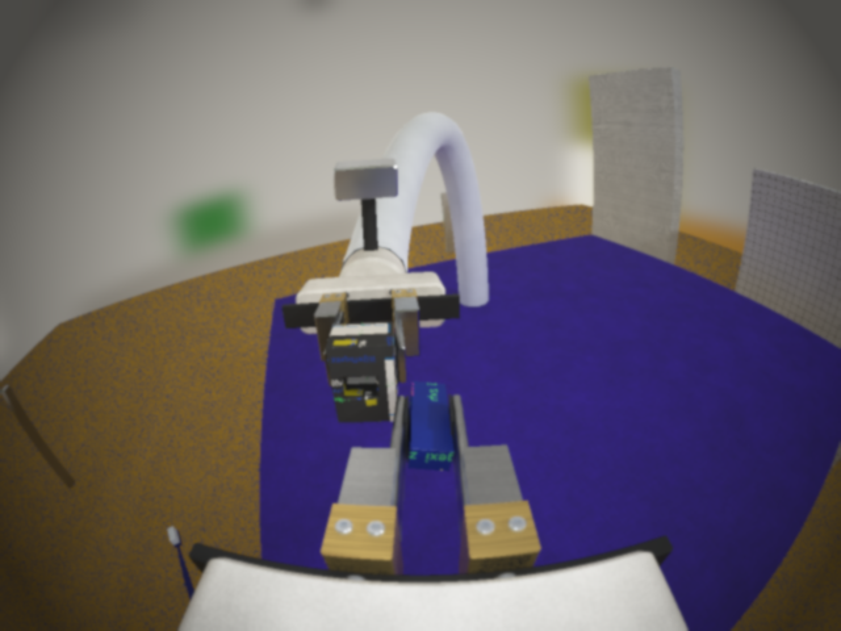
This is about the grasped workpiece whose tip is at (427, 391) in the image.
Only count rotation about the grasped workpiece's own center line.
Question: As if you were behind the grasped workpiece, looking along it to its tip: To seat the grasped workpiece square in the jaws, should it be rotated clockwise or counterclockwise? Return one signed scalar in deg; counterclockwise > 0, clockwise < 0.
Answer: 8

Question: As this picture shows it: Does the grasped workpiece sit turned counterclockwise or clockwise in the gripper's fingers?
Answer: clockwise

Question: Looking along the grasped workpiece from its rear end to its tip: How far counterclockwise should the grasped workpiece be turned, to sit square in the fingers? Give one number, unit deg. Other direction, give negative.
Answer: 8

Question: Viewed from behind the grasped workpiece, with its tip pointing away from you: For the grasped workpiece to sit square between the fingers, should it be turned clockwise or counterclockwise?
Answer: counterclockwise
